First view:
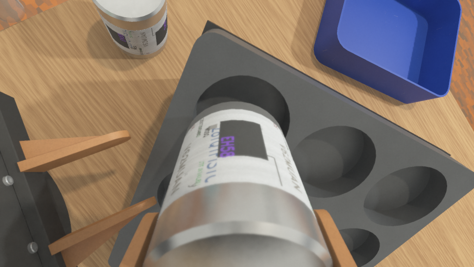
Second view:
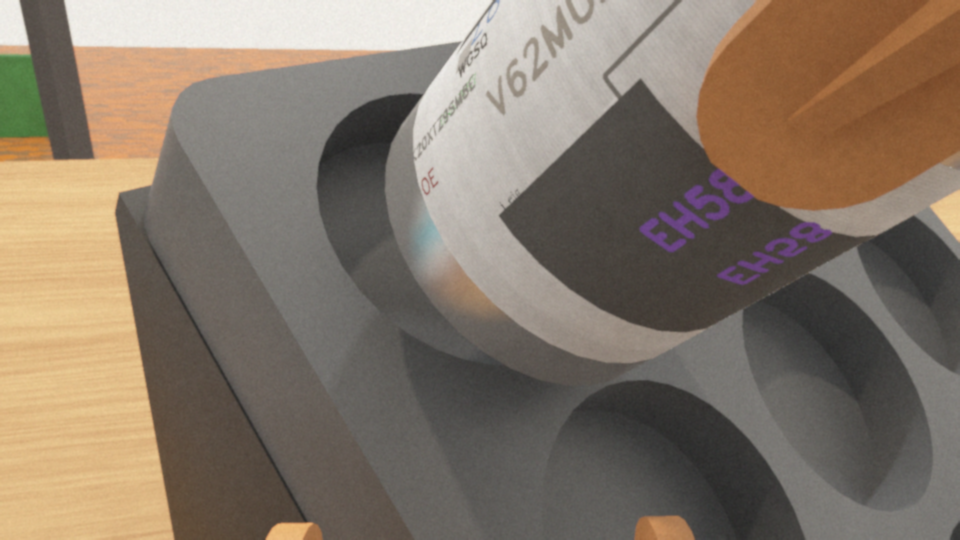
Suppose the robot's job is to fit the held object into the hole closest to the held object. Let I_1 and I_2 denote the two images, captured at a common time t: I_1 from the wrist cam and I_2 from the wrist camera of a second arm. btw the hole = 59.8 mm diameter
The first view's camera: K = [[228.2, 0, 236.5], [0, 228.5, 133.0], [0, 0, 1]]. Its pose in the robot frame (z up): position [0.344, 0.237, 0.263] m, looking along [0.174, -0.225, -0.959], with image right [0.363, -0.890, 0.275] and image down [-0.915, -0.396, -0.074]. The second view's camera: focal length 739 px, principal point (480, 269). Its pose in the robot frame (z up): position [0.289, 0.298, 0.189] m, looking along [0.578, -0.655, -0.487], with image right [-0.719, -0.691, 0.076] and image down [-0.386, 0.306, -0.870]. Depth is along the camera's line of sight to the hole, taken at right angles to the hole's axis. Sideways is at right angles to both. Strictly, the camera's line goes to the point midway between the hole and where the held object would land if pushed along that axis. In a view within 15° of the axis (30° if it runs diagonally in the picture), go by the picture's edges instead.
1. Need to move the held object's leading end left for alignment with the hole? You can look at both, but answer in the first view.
No
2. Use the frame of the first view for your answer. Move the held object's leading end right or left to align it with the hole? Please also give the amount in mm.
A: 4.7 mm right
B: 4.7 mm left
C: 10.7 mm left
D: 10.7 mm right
A
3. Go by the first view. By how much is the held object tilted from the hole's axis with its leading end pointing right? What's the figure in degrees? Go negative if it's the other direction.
-0.4
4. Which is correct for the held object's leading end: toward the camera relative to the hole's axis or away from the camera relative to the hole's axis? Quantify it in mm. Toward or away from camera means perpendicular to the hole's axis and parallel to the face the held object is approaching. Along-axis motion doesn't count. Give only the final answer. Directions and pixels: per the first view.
9.2 mm away
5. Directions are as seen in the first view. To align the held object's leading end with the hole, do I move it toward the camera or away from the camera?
Toward
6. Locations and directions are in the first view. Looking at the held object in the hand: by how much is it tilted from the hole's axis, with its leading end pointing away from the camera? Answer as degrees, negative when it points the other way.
-2.7
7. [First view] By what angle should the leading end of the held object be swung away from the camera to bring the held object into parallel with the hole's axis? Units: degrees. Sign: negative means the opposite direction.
2.7
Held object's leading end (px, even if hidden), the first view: (234, 145)
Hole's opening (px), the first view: (241, 124)
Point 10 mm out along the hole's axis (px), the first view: (241, 131)
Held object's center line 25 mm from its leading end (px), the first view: (235, 173)
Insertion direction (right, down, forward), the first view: [-0.02, -0.47, 0.88]
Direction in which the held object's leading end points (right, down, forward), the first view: [-0.02, -0.51, 0.86]
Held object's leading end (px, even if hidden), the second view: (530, 233)
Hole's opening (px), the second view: (470, 217)
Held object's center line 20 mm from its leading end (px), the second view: (602, 169)
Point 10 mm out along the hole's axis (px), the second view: (497, 187)
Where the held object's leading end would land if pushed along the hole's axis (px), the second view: (502, 262)
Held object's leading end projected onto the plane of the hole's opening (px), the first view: (234, 137)
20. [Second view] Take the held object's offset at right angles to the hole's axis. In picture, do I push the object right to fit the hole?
No
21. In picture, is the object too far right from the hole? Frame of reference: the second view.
Yes
